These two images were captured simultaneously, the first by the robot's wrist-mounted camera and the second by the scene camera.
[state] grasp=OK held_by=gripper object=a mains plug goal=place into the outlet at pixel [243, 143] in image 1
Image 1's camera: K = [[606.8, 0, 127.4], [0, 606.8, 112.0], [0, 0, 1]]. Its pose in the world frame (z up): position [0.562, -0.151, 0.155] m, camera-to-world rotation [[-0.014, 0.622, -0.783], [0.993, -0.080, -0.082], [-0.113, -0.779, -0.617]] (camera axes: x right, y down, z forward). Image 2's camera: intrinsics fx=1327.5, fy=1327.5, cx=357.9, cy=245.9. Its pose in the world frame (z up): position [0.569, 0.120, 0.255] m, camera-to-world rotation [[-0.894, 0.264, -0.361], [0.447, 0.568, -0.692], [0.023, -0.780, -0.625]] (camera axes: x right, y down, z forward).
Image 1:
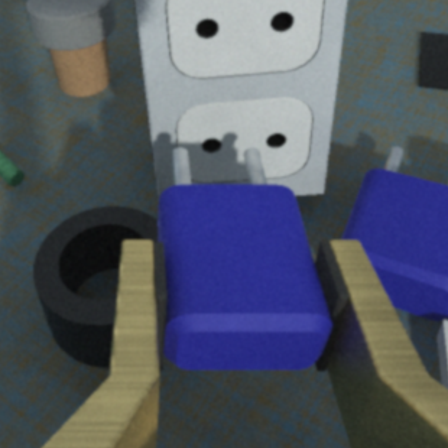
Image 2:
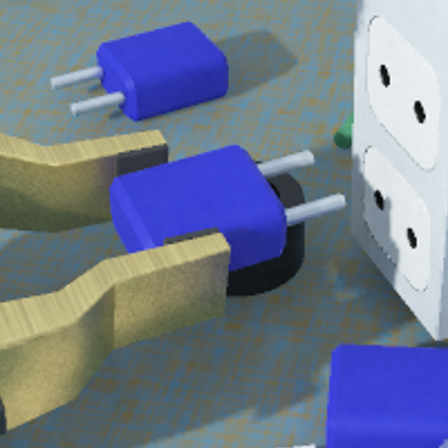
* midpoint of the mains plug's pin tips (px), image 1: (215, 152)
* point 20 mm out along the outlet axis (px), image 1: (253, 191)
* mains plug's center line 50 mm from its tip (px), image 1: (243, 322)
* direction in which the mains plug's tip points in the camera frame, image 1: [0.00, -0.63, 0.77]
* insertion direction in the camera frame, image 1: [0.01, -0.62, 0.78]
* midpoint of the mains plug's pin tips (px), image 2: (327, 178)
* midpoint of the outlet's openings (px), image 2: (395, 218)
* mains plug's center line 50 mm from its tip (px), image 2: (151, 230)
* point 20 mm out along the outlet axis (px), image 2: (329, 237)
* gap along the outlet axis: 16.1 mm
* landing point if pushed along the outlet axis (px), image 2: (380, 164)
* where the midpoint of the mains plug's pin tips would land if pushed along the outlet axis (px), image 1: (209, 114)
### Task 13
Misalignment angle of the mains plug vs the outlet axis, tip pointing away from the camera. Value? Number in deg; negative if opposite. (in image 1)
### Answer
-1
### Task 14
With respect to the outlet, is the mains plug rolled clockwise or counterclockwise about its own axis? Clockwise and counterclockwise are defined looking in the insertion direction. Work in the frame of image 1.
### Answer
clockwise
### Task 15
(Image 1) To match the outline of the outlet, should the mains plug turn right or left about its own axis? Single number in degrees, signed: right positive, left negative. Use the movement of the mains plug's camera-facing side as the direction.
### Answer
-7
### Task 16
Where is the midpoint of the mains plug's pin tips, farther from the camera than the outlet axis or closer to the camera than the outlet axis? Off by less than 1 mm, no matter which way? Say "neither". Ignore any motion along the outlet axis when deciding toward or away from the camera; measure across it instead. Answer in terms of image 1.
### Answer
closer
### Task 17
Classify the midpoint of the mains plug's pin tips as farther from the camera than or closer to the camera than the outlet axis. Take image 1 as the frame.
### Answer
closer
